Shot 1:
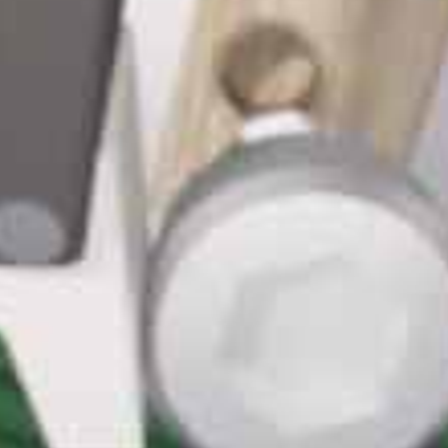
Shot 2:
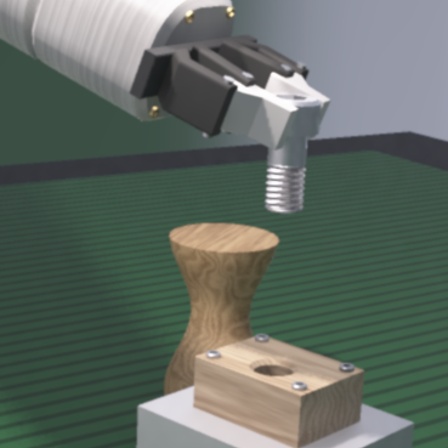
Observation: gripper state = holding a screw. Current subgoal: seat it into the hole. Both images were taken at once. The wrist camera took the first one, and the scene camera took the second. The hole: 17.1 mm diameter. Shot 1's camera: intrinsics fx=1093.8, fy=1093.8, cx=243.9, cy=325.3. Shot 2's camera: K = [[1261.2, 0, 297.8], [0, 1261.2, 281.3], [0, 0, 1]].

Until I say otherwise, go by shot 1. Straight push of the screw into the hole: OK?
Yes. It's lined up and straight, so guide it straight in.
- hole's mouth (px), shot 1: (271, 78)
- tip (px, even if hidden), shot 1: (286, 182)
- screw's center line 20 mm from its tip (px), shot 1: (294, 236)
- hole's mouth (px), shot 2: (273, 367)
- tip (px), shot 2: (283, 208)
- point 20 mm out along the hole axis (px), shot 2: (276, 323)
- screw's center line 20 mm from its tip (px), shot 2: (286, 161)
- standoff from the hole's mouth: 69.7 mm
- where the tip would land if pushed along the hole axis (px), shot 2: (273, 367)
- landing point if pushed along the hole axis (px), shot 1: (271, 78)
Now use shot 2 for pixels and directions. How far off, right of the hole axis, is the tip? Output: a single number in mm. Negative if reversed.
0.0
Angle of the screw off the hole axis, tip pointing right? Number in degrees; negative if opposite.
0.0
